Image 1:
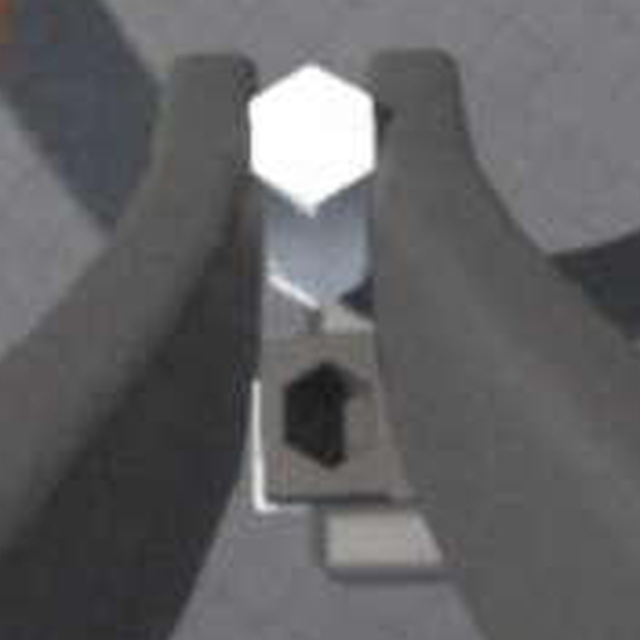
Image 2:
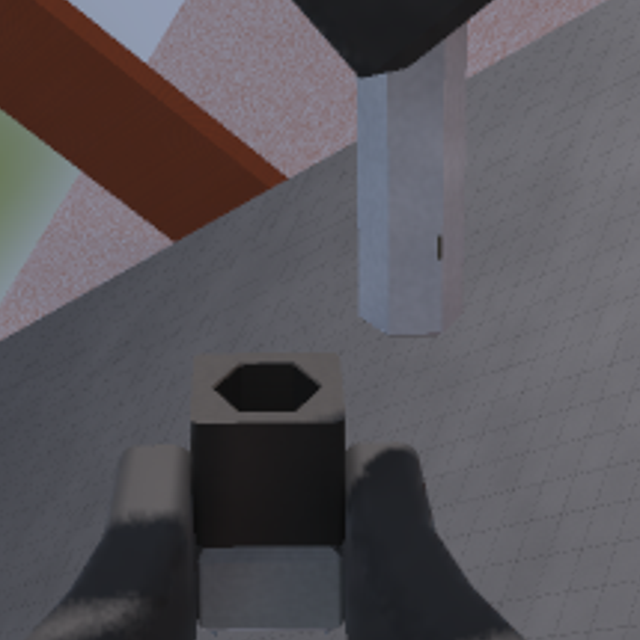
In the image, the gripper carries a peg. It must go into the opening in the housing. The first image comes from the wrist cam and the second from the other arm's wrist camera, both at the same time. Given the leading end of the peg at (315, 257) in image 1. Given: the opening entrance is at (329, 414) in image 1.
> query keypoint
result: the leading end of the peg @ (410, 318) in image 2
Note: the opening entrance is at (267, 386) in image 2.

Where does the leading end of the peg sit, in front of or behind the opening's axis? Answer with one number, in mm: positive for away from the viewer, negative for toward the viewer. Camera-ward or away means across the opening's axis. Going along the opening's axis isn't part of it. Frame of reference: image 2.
+1.9
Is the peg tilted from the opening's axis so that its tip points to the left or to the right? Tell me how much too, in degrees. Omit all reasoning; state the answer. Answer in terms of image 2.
Right, 1°
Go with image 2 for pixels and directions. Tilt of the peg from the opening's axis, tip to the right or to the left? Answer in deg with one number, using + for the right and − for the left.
+1
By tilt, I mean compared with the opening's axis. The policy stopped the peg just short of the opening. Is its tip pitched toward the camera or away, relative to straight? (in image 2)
Its tip is pitched toward the camera.
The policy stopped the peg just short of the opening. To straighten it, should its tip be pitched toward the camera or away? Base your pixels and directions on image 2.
Its tip should be pitched away from the camera.
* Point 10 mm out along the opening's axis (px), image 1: (336, 400)
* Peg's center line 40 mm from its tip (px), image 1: (313, 161)
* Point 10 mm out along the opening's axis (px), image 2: (265, 287)
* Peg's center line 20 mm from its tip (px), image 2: (411, 104)
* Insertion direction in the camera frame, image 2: [0.02, 0.91, 0.41]
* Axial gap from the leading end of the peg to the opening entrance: 6.1 mm
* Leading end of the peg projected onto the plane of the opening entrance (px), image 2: (409, 377)
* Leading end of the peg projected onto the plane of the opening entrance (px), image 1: (312, 269)
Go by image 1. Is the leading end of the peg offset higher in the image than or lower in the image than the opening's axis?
Higher
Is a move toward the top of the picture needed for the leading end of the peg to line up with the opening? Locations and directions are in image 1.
No
